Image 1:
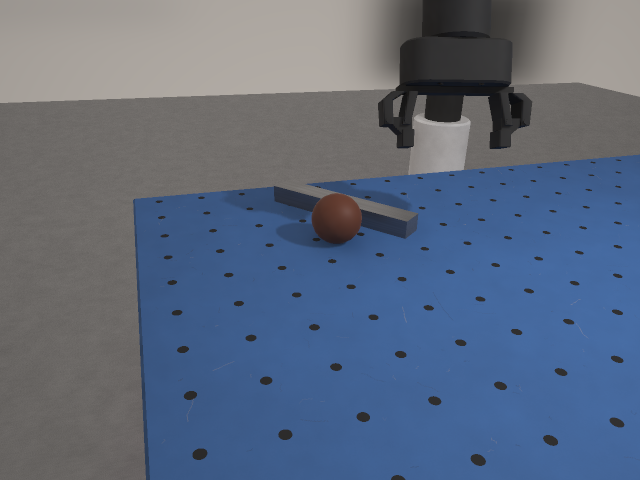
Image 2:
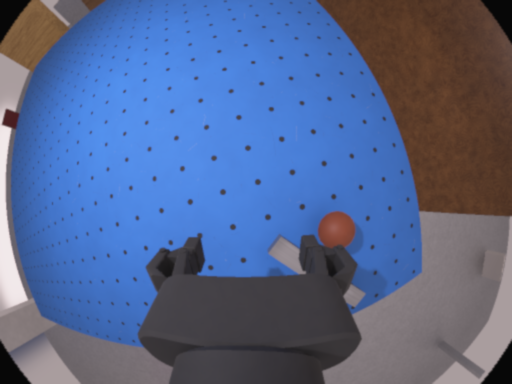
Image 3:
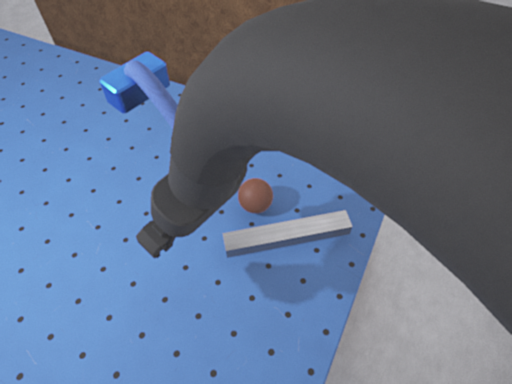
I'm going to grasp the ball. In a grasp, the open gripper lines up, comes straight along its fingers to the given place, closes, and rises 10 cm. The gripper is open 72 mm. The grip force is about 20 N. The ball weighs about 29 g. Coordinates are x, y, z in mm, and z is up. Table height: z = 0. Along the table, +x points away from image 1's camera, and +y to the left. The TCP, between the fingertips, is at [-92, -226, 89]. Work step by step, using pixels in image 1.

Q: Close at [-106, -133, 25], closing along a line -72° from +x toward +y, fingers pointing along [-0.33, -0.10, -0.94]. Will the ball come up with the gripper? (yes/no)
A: Open fingertips: [301, 225] and [378, 216]
Their height above the table: 25 mm
Way in: clear.
The fingers overlap it by 24 mm from their tips.
Width at the pads: 44 mm
Once gripped, the pads press on it about 10° from head-on.
Weight: about 29 g
Center of mass: [336, 218]
The pads can hold that.
Answer: yes
